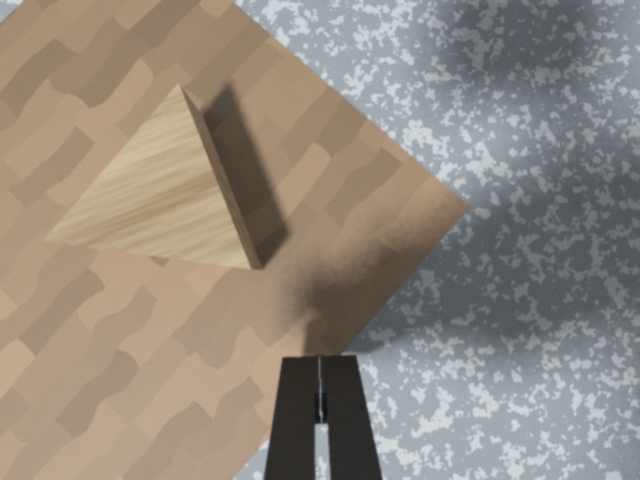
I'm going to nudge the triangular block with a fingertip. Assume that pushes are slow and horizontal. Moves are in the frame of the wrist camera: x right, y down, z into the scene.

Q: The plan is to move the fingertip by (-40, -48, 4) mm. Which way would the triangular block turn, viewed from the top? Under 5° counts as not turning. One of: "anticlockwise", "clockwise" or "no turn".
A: anticlockwise

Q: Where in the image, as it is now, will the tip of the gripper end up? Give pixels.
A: (218, 244)

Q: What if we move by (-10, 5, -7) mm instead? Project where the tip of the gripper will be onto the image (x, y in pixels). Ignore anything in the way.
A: (292, 388)

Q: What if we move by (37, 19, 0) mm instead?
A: (416, 417)

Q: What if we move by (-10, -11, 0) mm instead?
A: (293, 340)
